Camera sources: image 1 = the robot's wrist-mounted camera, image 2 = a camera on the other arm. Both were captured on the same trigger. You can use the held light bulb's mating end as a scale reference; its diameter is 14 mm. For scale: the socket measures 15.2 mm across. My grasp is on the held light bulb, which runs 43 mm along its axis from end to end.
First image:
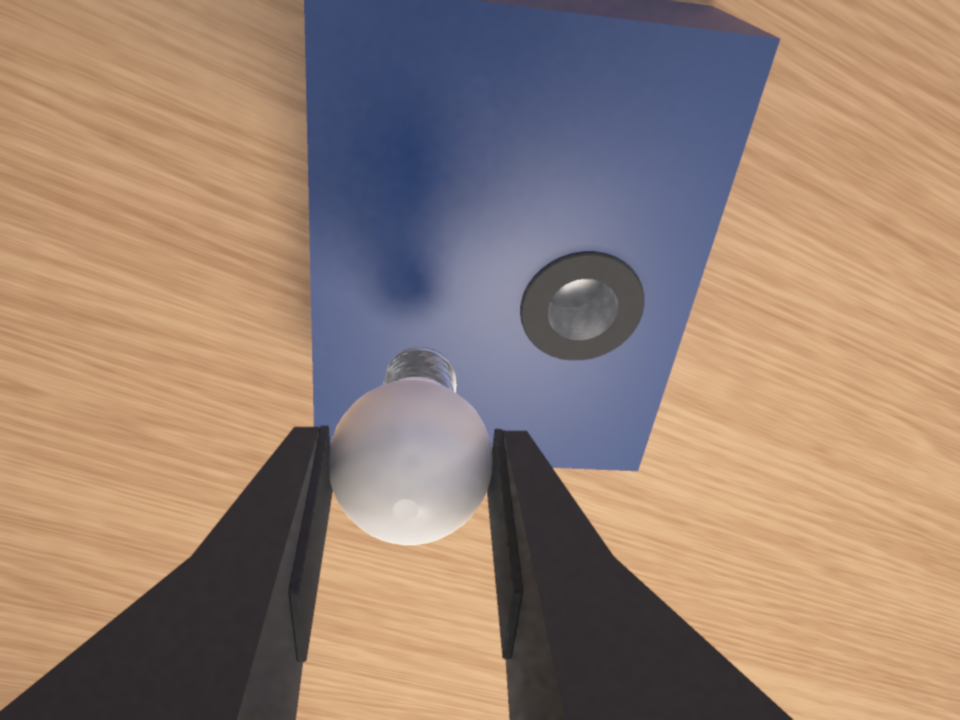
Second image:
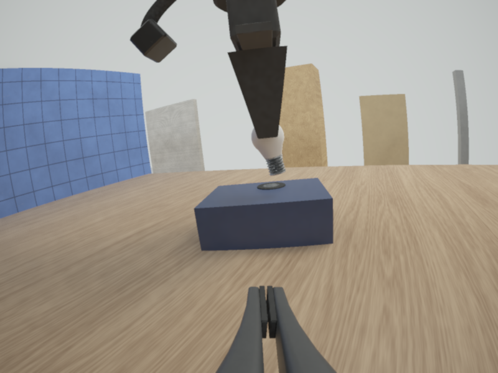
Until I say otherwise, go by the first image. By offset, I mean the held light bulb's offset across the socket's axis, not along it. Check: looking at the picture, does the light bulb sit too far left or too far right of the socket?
Too far left
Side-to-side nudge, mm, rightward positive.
35 mm
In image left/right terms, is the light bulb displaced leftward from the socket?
Yes
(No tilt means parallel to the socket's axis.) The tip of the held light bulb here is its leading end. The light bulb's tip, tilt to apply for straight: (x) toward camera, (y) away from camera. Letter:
x
